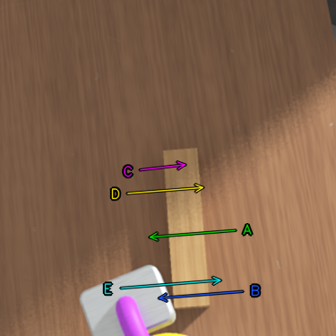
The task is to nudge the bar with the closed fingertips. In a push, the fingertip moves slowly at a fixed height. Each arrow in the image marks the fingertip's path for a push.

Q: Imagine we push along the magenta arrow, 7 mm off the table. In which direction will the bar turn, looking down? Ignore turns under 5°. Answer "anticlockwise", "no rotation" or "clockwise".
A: clockwise
